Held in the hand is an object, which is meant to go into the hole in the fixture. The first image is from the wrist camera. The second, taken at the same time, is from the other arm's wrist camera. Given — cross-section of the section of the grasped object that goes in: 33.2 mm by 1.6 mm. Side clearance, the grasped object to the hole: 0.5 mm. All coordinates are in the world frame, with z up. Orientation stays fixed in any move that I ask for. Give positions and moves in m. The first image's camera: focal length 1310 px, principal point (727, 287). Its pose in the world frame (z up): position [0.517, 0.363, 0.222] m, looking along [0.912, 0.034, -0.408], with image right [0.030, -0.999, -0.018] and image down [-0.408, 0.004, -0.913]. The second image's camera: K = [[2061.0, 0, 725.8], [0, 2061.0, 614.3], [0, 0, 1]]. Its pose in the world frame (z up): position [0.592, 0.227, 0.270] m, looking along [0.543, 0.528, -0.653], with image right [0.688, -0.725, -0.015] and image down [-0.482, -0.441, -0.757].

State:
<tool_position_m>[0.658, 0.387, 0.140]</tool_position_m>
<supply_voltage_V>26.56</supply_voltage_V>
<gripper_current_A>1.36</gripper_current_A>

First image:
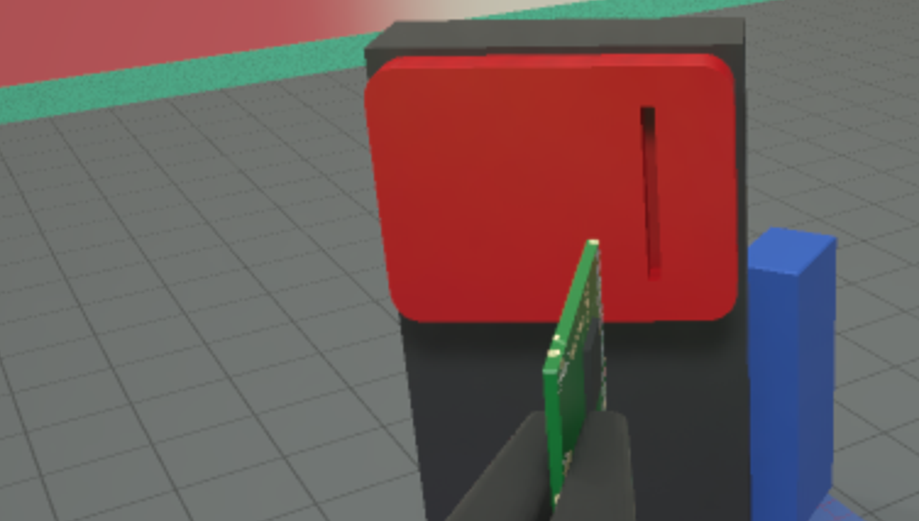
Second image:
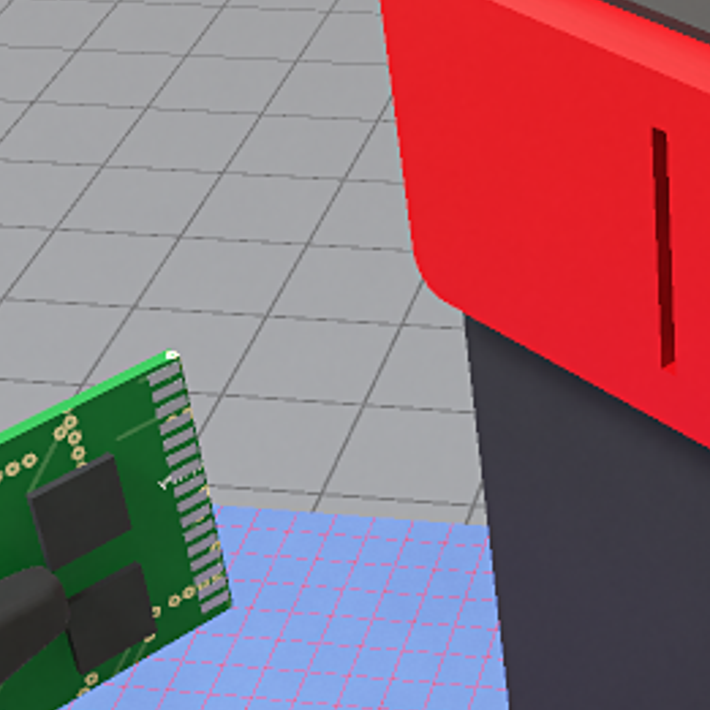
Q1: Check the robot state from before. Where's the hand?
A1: [0.658, 0.387, 0.140]
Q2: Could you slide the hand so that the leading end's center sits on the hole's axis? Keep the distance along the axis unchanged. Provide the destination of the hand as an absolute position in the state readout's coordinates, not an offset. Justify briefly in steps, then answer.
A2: Now at [0.658, 0.387, 0.140]
Move by [0.000, -0.002, -0.002]
x: 0.658 + 0.000 = 0.658
y: 0.387 - 0.002 = 0.385
z: 0.140 - 0.002 = 0.138
Final answer: [0.658, 0.385, 0.138]
